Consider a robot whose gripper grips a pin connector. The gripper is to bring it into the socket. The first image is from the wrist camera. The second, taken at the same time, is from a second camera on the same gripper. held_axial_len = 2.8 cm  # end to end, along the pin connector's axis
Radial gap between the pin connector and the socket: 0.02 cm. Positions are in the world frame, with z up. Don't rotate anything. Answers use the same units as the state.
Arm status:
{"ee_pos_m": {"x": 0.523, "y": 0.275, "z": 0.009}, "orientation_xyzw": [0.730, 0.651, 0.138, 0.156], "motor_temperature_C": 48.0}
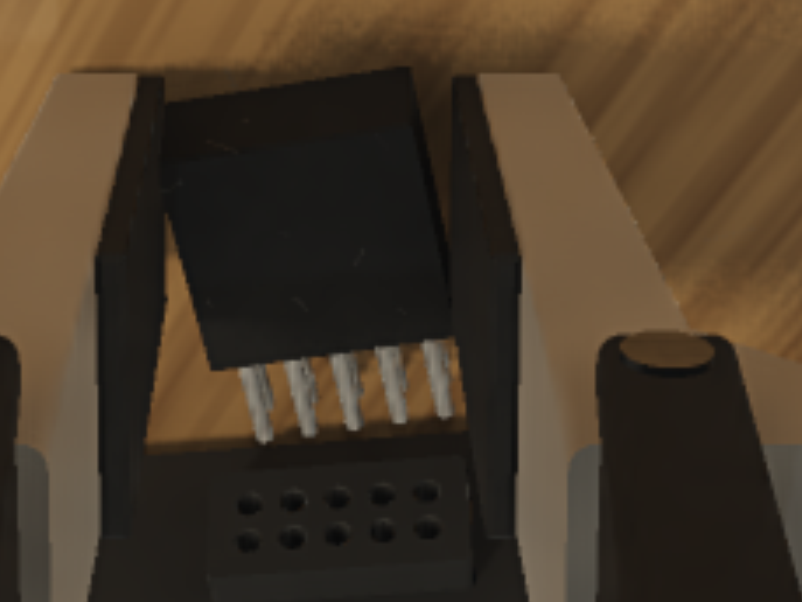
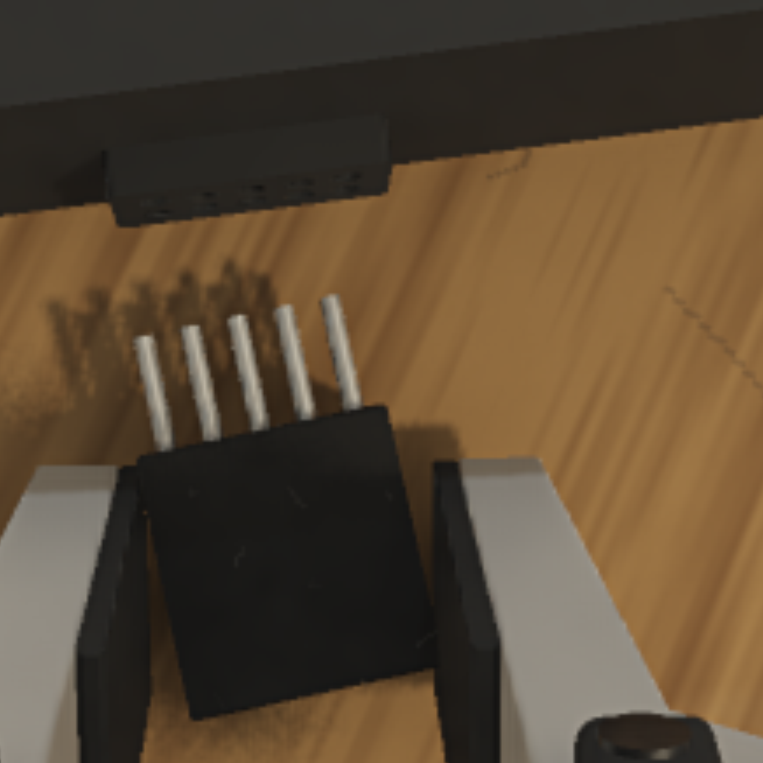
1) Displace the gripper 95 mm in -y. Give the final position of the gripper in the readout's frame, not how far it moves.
{"x": 0.523, "y": 0.180, "z": 0.009}
